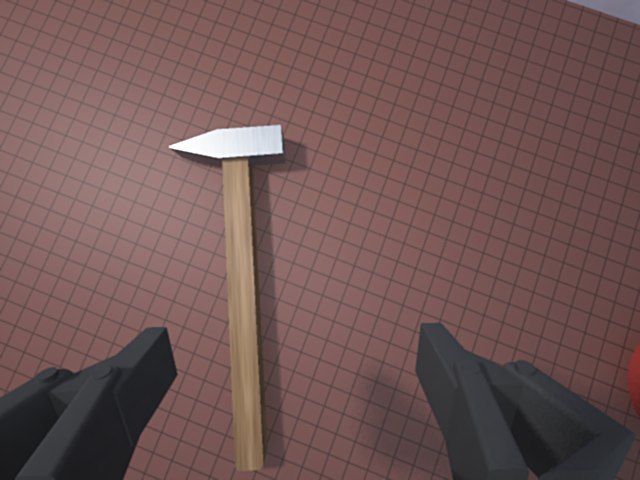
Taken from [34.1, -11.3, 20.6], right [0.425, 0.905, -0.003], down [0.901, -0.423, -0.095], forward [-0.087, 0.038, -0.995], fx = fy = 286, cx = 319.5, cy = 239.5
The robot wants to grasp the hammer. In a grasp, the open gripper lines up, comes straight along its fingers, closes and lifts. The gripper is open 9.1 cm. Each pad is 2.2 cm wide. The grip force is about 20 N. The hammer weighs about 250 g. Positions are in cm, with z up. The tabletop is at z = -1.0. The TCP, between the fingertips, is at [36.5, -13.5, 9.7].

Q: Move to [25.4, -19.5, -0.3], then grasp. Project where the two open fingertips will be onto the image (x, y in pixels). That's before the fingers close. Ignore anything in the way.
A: [110, 209] and [232, 207]

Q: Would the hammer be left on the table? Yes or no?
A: Yes

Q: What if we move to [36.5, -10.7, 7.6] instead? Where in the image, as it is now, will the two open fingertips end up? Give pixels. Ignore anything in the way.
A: [255, 313] and [459, 309]

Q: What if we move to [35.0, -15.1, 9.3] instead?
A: [124, 332] and [359, 328]

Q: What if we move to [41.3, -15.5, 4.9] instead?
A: [219, 428] and [394, 425]

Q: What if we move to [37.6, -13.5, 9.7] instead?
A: [184, 381] and [432, 377]

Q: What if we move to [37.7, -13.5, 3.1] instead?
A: [237, 339] and [390, 337]

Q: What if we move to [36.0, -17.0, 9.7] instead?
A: [79, 383] and [326, 379]

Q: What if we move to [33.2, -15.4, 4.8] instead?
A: [164, 284] and [329, 282]

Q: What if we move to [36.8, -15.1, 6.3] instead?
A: [180, 352] and [367, 349]
